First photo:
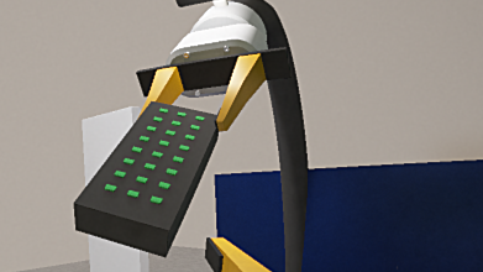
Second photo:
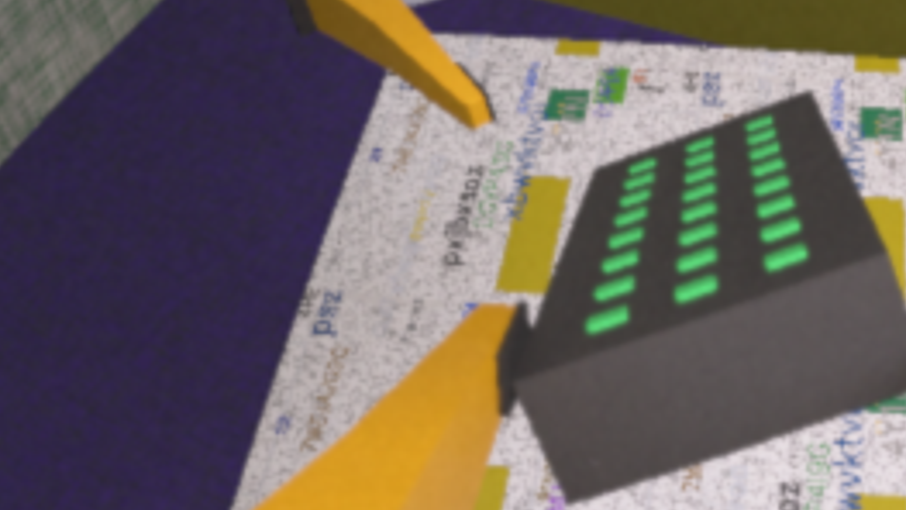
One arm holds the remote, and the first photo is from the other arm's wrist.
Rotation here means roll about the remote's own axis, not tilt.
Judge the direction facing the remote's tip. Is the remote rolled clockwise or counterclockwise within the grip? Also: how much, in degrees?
20° clockwise
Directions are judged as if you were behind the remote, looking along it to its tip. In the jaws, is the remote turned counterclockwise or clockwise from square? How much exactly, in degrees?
20° counterclockwise
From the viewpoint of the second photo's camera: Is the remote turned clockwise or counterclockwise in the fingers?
Counterclockwise
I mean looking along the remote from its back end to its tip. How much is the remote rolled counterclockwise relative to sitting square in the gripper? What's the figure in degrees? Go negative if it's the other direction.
20
